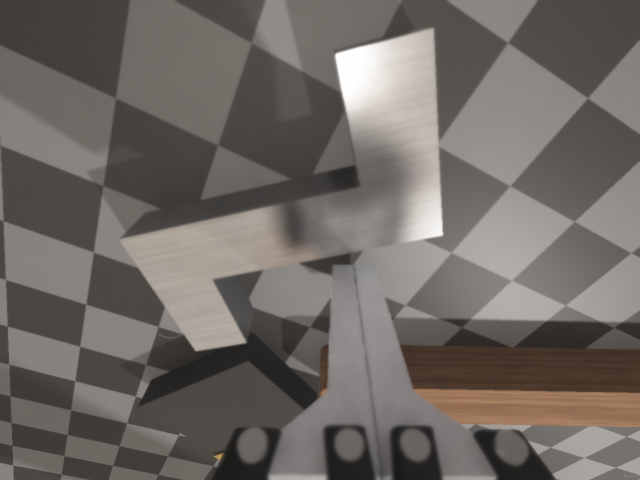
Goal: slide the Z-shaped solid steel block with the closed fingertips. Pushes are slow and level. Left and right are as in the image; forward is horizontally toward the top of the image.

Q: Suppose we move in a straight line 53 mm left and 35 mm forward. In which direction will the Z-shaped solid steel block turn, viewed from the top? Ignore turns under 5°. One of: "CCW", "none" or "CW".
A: CW

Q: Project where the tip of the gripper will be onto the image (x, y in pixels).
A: [142, 178]

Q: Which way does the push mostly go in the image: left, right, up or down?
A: left

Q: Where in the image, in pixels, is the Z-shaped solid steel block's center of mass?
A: [282, 223]

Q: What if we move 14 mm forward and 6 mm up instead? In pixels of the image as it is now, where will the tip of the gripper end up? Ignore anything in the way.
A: [358, 261]

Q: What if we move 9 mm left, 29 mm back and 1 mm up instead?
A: [321, 350]

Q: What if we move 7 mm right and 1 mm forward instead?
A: [374, 285]
